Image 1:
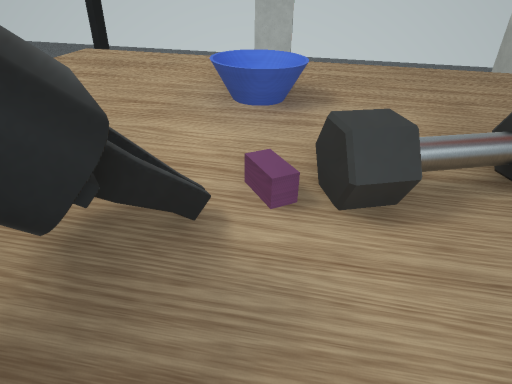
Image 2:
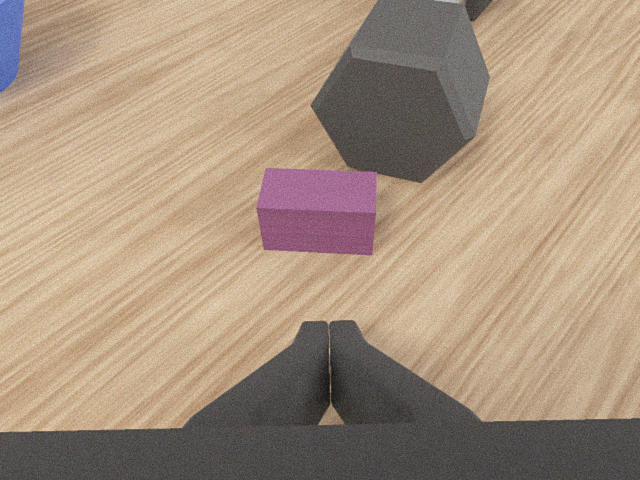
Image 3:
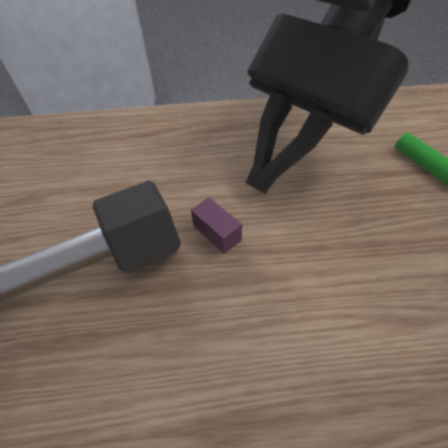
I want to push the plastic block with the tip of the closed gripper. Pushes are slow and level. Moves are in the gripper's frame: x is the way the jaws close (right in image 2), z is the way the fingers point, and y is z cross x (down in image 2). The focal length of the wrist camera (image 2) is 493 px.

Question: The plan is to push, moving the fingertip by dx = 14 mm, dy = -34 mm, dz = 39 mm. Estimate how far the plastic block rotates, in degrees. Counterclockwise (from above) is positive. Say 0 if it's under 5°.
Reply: 30
